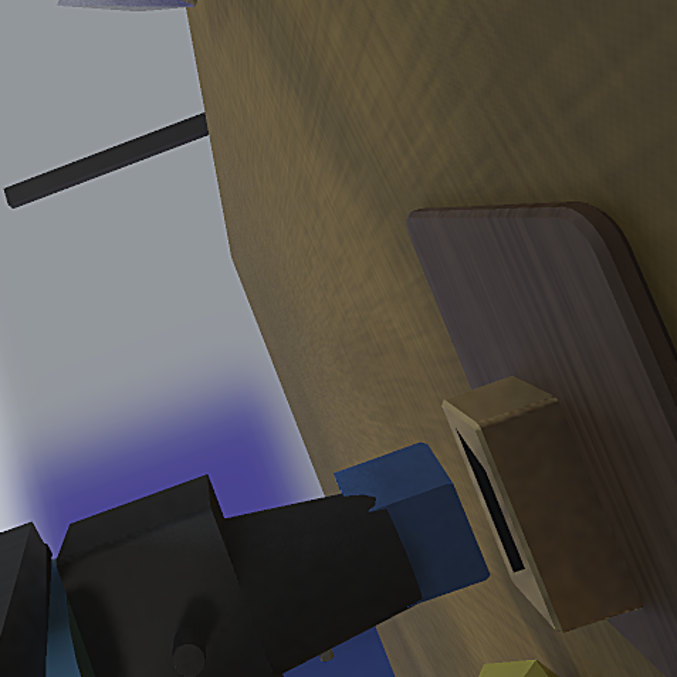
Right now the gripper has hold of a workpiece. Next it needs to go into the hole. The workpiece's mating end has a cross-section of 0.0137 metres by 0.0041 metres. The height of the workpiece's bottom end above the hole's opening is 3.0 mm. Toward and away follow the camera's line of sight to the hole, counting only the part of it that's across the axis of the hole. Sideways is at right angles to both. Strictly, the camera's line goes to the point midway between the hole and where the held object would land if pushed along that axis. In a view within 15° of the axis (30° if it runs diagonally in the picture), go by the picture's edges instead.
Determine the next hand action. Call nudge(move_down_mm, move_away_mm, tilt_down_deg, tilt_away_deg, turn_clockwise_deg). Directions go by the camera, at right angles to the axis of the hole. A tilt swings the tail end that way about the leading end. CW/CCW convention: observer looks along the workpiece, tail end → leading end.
nudge(0.0, 0.0, -1, 0, 0)
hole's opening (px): (494,509)
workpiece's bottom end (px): (462,519)
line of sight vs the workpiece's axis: 80°
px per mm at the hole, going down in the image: 13.1
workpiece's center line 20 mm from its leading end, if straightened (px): (256,589)
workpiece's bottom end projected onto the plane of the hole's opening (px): (494,508)
